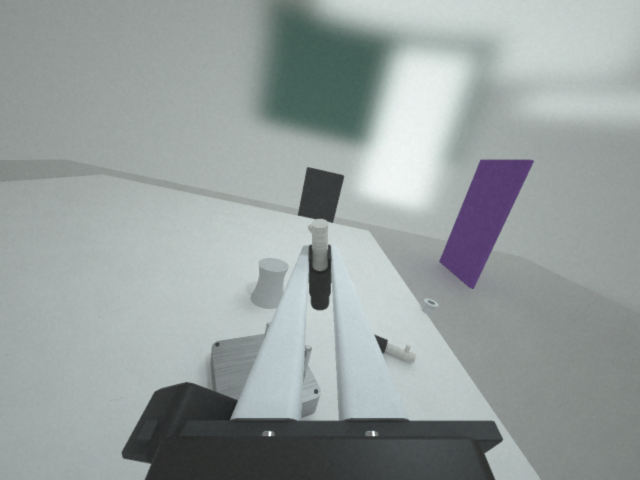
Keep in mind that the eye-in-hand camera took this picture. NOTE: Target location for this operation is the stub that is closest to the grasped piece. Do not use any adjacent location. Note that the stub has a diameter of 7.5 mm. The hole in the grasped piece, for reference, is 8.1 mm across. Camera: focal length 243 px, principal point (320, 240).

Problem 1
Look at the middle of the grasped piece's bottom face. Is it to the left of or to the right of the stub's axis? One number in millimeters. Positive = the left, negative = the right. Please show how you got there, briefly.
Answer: Leading end at (319, 303), stub at (308, 346)
Gap along the axis ≈ 42.5 mm
Pushed straight on, it lands at (309, 343)
Its miss has a component of 0.9 px to the right
Scale that way ≈ 1.13 px/mm
Offset = 0.9 / 1.13 = 0.8 mm
=> -0.8

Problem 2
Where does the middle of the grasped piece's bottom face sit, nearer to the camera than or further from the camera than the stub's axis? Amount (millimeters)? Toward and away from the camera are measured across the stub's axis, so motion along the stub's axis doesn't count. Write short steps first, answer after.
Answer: Leading end at (319, 303), stub at (308, 346)
Gap along the axis ≈ 42.5 mm
Pushed straight on, it lands at (309, 343)
Its miss has a component of 3.6 px further from the camera
Scale that way ≈ 0.81 px/mm
Offset = 3.6 / 0.81 = 4.4 mm
=> 4.4 mm further

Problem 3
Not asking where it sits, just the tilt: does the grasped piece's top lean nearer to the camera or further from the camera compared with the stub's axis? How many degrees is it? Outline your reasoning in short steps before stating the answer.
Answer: If it were straight, the grasped piece would be seen about 58° from end-on
It's seen about 39° from end-on
Its top leans 58 - 39 = 19° nearer to the camera, so its leading end points further from the camera
=> 19° nearer
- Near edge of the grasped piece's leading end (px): (318, 310)
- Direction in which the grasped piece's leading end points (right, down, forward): [0.00, 0.80, 0.60]
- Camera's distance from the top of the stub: 23.3 cm
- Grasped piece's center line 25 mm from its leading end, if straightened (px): (326, 277)
